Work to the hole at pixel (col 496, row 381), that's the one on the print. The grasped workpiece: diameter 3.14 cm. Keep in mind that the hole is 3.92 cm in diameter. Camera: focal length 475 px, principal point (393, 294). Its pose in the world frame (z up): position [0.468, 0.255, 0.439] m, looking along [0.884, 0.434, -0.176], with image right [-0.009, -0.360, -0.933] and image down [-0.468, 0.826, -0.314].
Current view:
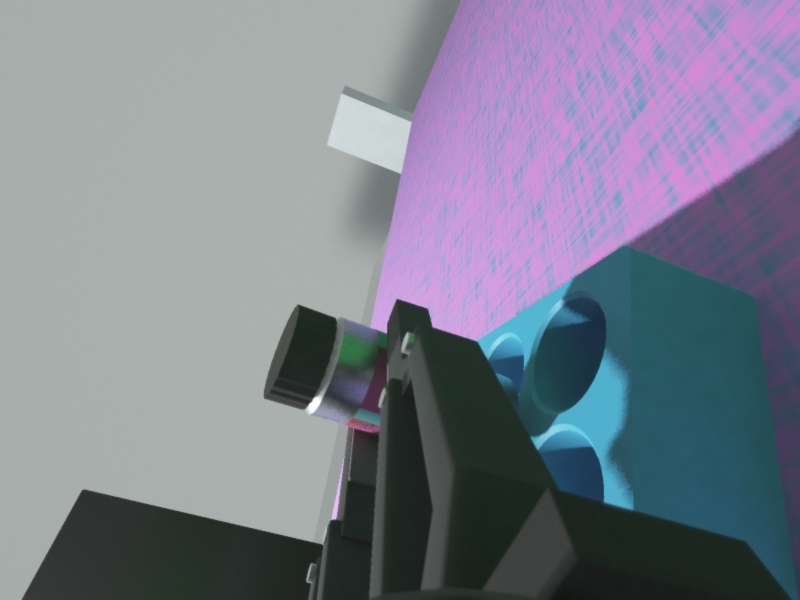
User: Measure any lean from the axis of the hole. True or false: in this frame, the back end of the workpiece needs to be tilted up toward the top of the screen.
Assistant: False

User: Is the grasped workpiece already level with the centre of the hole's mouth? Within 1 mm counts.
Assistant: no

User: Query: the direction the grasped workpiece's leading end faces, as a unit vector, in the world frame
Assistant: [0.08, 0.09, -0.99]

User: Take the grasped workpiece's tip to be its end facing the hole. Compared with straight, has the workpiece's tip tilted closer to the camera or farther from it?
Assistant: Farther from the camera.

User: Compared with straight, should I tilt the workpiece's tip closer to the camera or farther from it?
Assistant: Closer to the camera.

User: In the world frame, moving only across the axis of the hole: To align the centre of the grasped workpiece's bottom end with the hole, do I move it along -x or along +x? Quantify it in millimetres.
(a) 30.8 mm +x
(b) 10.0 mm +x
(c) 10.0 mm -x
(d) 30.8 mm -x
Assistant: a

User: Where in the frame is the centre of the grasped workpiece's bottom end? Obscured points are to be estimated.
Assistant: (495, 420)

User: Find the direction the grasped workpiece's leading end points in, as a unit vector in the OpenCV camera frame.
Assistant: [0.89, 0.35, 0.29]

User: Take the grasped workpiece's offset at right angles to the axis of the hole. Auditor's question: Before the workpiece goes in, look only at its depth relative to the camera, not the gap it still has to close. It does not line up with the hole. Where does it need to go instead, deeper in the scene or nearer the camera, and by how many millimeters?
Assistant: Deeper in the scene, 27.5 mm

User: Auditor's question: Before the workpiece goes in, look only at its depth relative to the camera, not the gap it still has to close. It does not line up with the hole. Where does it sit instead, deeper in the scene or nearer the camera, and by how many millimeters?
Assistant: Nearer the camera, 27.5 mm

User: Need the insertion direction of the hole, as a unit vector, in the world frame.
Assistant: [0.00, 0.00, -1.00]

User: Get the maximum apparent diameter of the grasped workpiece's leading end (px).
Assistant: 79 px

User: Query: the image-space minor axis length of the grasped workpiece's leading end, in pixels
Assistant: 44 px

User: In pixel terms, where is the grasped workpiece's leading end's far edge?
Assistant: (476, 412)

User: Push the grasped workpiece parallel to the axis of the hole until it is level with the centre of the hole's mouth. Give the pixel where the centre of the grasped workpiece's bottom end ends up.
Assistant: (518, 427)

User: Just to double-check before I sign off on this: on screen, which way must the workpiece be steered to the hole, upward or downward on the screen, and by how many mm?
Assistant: Upward, 14.3 mm

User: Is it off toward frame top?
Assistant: No

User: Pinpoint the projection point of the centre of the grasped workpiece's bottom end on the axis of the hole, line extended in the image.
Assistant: (476, 374)

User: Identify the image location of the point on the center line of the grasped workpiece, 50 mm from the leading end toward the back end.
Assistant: (365, 378)

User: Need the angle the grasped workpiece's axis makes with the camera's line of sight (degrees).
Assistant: 57.3°

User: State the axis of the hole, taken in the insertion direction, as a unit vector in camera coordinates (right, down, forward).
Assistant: [0.93, 0.31, 0.18]
